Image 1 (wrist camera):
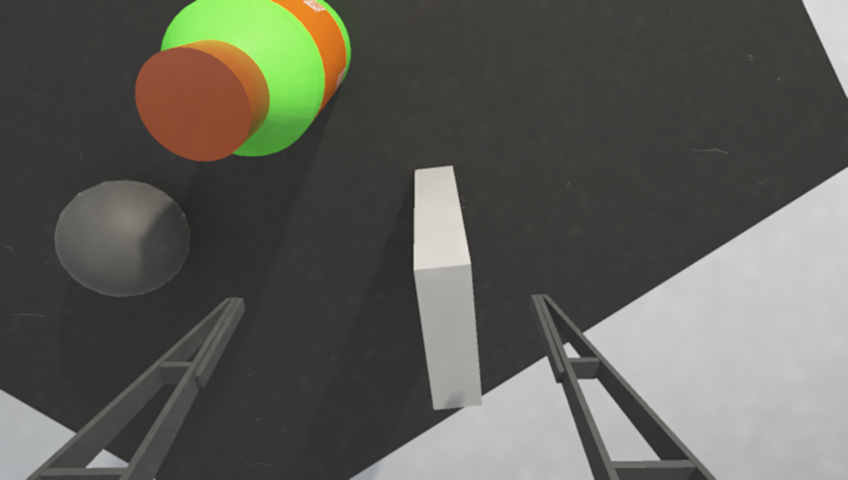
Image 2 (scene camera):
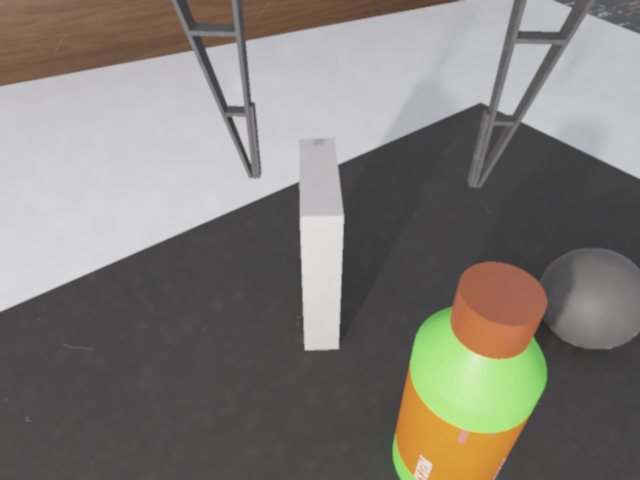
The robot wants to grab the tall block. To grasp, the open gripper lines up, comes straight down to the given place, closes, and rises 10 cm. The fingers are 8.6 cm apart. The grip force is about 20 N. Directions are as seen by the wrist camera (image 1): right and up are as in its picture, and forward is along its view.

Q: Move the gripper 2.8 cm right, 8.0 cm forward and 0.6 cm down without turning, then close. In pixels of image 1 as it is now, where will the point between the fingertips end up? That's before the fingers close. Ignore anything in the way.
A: (459, 292)

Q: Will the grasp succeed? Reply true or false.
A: true

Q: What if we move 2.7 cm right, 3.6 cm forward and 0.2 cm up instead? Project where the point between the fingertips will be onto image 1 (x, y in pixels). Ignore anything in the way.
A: (466, 285)
